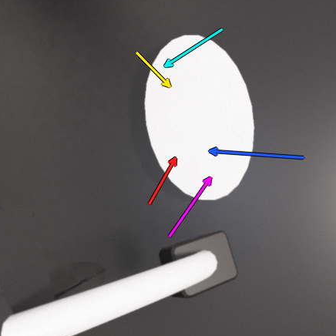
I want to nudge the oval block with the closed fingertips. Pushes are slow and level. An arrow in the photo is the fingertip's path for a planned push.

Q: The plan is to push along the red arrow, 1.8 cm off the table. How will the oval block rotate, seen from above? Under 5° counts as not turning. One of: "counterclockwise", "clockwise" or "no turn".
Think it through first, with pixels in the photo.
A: The push goes from [149, 203] to [175, 158].
In the photo, it goes mostly up.
The center of mass is at [200, 118].
The push's line passes through the center of mass.
Pushing up, through the center of mass, slides it with almost no turn.
Answer: no turn
